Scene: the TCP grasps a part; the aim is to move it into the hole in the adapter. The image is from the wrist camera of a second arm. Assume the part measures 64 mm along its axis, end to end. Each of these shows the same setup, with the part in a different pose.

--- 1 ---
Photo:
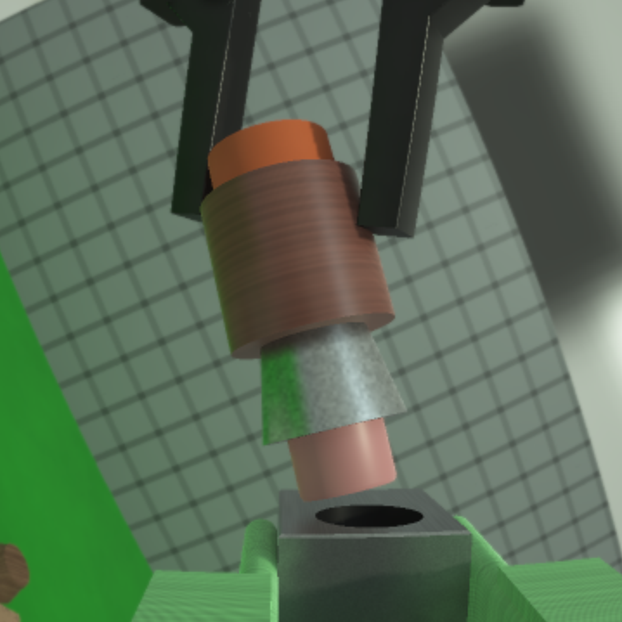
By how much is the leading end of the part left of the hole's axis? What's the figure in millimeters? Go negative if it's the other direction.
+4
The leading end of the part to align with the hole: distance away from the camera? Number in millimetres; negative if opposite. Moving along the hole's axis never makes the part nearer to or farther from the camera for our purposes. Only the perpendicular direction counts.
-2
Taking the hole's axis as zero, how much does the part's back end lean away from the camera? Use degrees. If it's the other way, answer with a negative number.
+6
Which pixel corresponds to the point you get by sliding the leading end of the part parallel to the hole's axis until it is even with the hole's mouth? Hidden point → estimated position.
(348, 513)

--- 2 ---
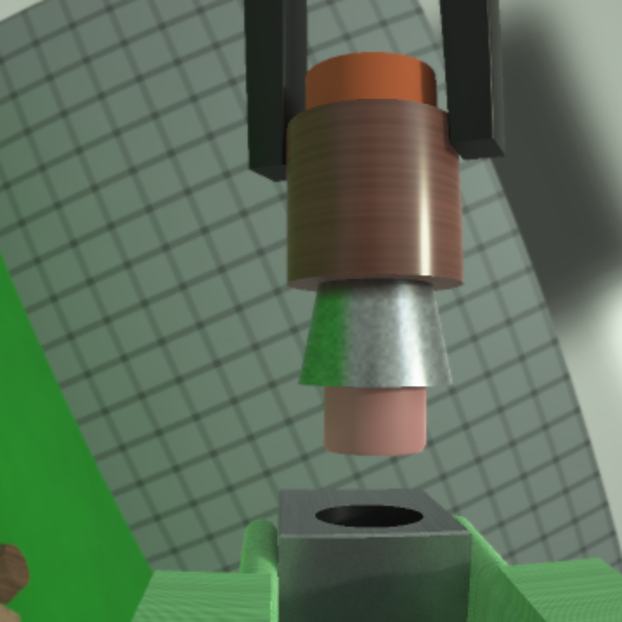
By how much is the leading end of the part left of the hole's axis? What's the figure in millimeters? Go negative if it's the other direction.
-1
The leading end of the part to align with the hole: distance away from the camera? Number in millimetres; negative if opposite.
+2
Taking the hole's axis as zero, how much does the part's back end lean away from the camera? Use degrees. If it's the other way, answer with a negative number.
0
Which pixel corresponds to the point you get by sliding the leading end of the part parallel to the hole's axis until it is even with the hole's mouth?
(373, 517)

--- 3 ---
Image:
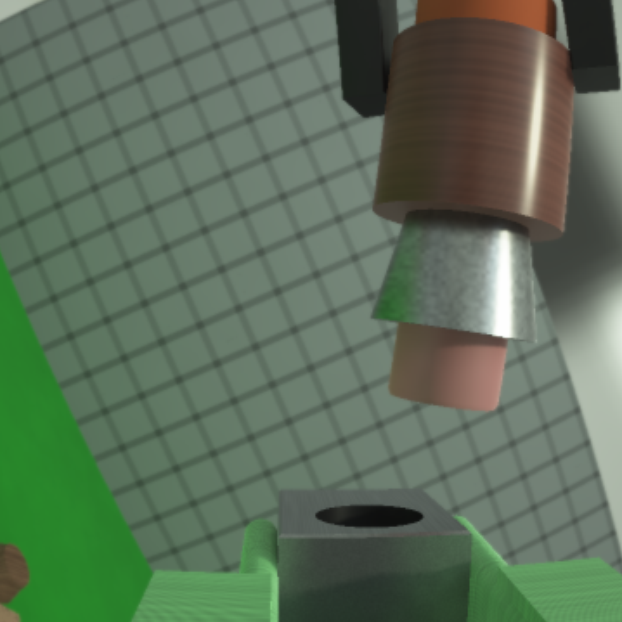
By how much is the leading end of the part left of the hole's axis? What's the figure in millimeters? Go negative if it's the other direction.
-11
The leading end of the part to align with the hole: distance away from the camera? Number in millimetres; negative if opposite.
+11
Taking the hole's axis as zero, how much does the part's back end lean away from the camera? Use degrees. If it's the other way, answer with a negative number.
-2
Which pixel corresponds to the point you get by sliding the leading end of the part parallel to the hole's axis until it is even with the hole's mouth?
(438, 531)

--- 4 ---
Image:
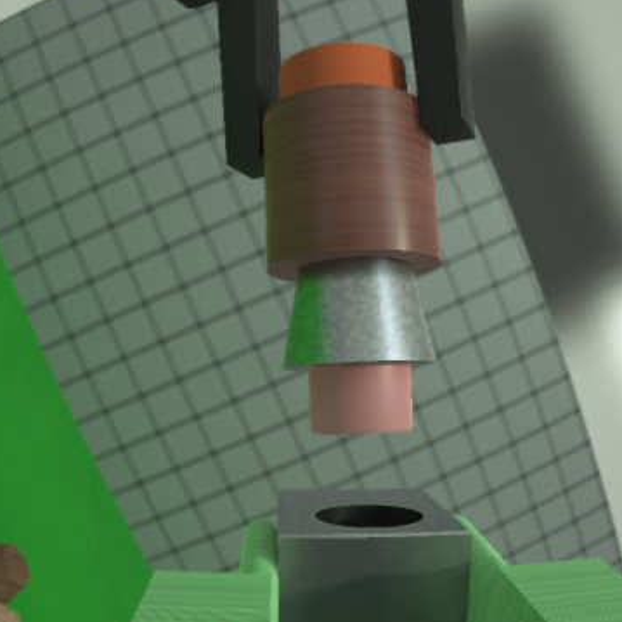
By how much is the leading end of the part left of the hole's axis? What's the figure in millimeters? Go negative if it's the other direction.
+2
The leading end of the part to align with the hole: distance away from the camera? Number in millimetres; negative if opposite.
+2
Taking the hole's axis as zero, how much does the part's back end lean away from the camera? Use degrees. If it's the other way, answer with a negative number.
+3
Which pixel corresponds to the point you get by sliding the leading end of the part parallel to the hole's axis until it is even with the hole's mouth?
(360, 518)

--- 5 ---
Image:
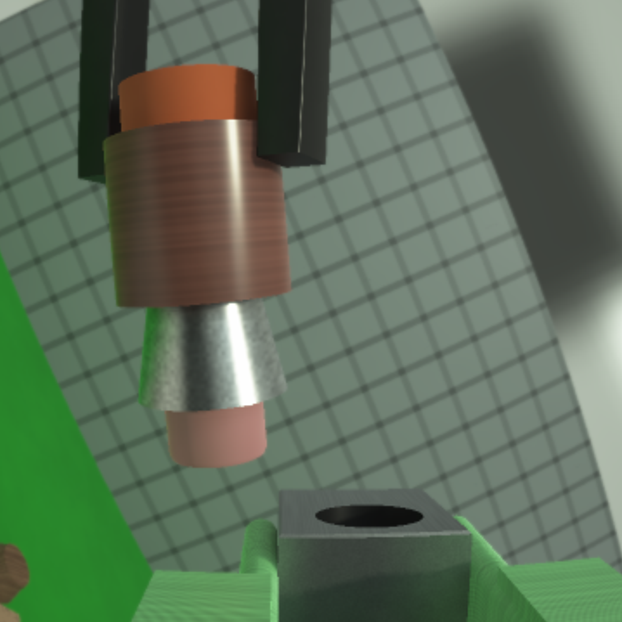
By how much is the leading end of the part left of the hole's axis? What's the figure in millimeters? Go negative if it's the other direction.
+26
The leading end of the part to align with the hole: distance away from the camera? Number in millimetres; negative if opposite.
-4
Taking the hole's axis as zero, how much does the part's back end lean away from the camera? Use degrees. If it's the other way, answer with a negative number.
-10
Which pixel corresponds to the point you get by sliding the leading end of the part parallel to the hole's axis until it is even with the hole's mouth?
(218, 509)

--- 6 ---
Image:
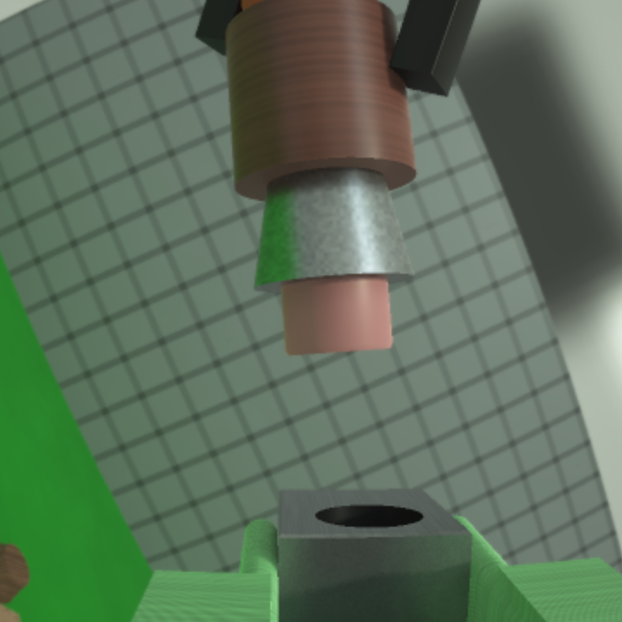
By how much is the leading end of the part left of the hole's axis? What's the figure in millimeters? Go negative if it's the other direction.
+5
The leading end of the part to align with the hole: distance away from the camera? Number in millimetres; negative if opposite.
+7
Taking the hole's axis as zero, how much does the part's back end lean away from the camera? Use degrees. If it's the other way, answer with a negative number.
-1
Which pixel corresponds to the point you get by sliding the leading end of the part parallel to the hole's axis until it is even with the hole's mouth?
(337, 524)

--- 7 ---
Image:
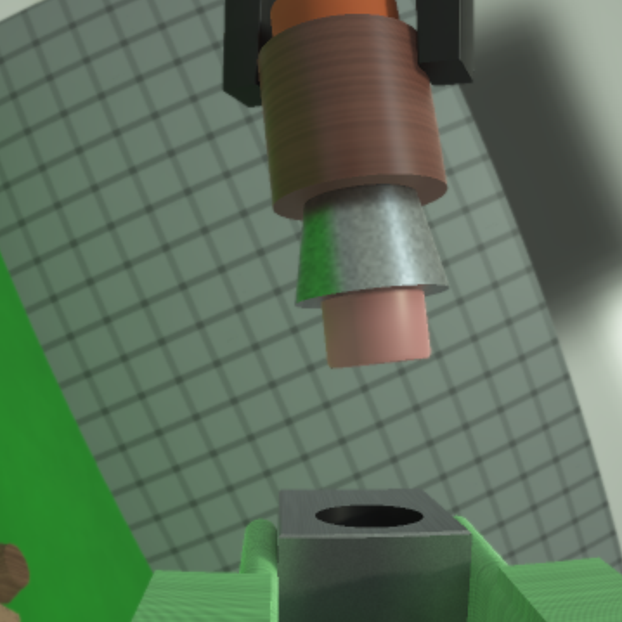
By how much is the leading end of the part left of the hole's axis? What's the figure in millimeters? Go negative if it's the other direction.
-1
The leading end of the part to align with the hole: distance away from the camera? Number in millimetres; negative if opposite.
+4
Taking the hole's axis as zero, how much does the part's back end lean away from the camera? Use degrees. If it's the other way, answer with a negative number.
+1
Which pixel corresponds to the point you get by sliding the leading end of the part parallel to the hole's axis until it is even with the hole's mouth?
(377, 520)

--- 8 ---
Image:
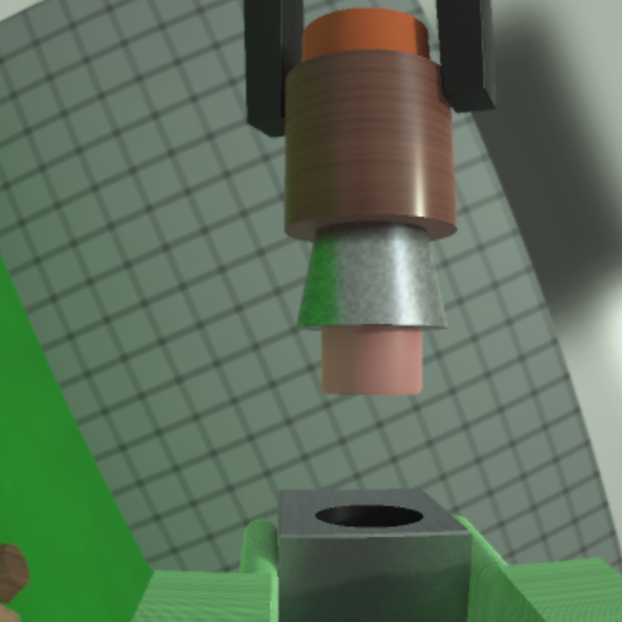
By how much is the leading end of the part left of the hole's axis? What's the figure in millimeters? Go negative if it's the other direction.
0
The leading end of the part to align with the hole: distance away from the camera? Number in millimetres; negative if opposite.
0
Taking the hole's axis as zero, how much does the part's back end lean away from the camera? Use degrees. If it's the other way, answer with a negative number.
0
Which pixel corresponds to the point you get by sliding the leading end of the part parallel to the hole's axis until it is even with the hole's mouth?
(369, 515)
